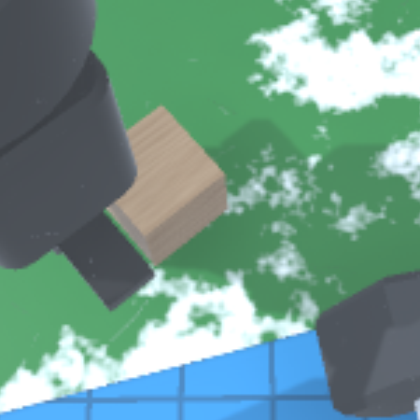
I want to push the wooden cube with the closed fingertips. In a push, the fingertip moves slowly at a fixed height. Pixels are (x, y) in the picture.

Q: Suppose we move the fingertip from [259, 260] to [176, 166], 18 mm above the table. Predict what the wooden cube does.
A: It slides, and turns counterclockwise by about 35° (seen from above).
